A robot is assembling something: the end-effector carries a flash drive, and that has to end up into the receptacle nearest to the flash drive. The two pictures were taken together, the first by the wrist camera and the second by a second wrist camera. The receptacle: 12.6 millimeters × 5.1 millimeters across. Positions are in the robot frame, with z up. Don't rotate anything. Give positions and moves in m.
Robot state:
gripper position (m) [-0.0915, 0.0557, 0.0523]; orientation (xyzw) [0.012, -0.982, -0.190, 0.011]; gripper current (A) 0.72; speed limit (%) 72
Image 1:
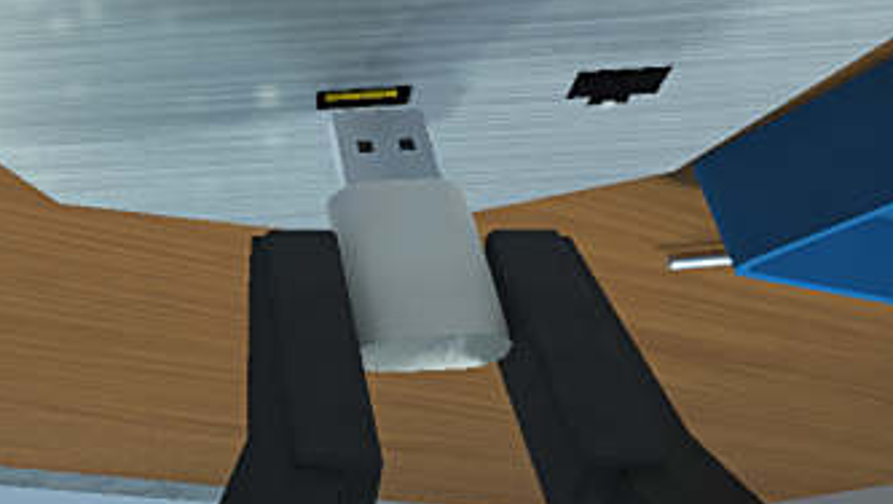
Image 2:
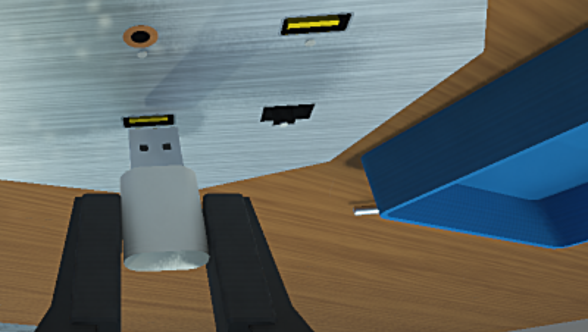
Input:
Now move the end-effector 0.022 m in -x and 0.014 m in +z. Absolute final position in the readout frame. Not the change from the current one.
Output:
[-0.1135, 0.0557, 0.0663]
